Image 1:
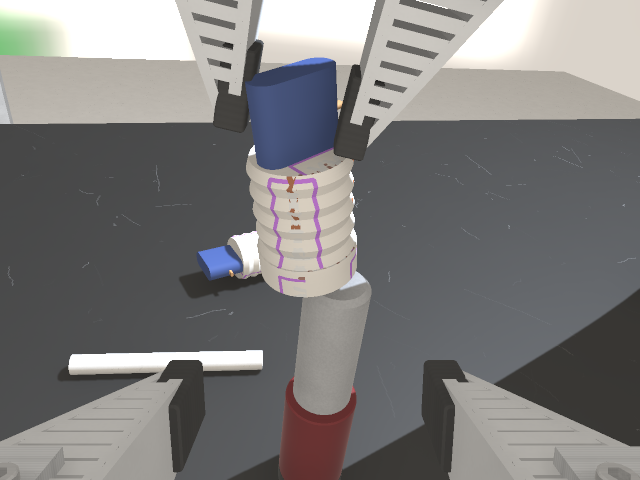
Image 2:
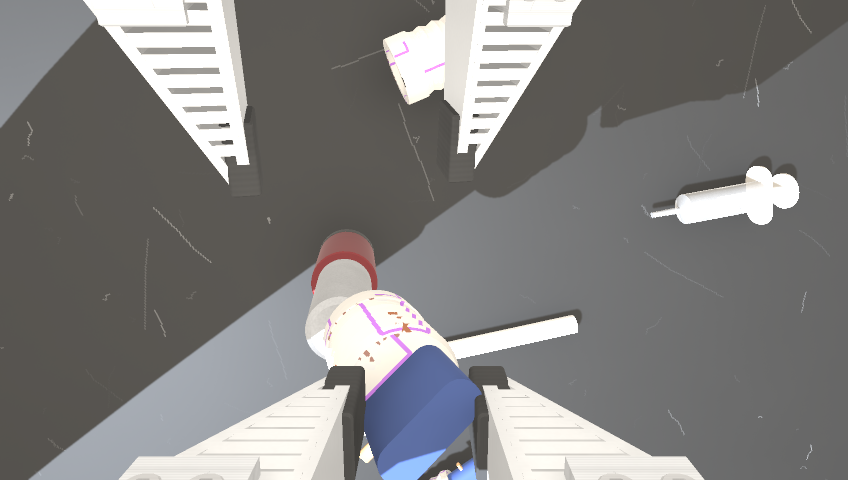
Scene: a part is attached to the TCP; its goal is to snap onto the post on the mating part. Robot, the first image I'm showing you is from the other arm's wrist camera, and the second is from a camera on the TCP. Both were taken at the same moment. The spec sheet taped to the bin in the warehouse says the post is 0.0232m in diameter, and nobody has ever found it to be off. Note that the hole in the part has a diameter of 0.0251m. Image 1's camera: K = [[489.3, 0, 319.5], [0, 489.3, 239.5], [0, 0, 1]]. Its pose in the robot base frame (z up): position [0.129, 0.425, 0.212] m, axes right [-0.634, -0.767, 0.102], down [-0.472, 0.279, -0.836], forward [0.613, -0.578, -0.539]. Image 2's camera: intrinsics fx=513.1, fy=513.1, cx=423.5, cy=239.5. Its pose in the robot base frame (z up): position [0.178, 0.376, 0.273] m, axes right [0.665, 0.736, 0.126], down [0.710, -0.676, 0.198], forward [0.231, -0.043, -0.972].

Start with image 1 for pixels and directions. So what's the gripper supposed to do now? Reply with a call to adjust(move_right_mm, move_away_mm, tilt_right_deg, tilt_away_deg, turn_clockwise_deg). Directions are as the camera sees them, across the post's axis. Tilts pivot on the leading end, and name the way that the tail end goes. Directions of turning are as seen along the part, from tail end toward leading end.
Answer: adjust(10.7, -0.1, 9, 5, 0)
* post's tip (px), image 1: (338, 282)
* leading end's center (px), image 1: (309, 264)
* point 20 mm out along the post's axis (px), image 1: (346, 232)
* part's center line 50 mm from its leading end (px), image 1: (296, 124)
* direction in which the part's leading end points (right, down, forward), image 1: [0.06, 0.80, 0.60]
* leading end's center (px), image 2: (373, 338)
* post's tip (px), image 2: (340, 332)
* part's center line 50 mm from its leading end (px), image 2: (413, 402)
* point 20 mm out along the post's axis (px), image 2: (338, 357)
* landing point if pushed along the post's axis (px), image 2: (372, 332)
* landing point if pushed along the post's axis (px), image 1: (307, 277)

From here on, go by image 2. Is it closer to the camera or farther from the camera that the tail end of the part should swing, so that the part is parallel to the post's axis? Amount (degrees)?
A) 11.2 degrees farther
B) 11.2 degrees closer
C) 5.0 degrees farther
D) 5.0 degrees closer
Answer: C

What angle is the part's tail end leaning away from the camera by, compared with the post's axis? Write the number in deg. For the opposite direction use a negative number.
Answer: -5.0
